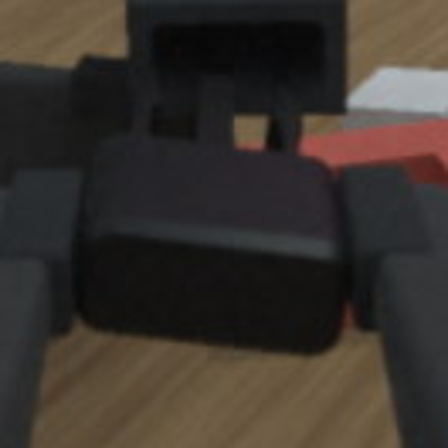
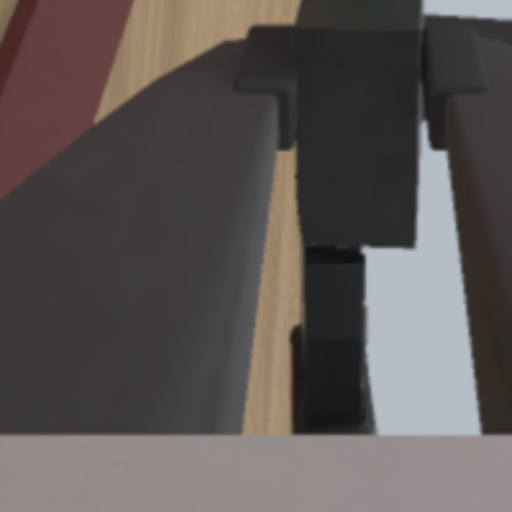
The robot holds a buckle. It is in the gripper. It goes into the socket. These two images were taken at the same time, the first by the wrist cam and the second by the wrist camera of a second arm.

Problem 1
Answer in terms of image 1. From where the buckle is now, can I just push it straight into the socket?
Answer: Not yet. Swing the buckle's tail end 3° right, pivoting on its tip. Twist it 8° counterclockwise, as seen from its tail end. Shift the buckle 4 mm right and 3 mm closer to the camera. Then push it straight in.

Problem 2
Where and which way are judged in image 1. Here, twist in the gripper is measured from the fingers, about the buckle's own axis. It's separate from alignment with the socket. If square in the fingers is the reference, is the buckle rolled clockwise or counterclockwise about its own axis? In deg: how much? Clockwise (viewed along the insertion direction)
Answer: Clockwise, 8°

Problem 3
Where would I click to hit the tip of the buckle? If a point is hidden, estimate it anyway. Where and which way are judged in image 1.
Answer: [210, 105]

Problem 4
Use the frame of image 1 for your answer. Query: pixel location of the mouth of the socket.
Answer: [238, 59]

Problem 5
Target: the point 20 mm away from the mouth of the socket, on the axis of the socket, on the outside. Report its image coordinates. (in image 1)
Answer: [251, 118]

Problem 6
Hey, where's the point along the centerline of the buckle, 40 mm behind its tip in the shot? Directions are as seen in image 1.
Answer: [212, 269]

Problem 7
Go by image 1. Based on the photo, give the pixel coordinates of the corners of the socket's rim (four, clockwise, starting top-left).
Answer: [149, 24], [325, 19], [324, 94], [151, 98]

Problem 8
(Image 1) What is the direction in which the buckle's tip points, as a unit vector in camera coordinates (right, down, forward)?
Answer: [0.00, -0.33, 0.94]

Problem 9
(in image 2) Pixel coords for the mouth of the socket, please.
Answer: [366, 186]

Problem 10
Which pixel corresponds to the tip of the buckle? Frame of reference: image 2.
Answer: [332, 222]

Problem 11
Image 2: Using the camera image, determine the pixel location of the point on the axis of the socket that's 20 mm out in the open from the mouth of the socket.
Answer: [367, 309]

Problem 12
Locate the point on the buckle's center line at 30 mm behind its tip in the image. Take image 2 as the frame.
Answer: [329, 405]

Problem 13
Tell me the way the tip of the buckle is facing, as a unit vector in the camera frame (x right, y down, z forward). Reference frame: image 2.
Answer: [0.02, -0.91, -0.42]

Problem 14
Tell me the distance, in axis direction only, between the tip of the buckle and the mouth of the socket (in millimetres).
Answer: 3 mm

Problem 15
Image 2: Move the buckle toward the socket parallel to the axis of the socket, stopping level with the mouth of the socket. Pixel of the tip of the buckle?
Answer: [331, 201]

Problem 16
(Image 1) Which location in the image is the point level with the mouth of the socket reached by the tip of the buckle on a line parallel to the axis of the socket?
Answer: [208, 96]
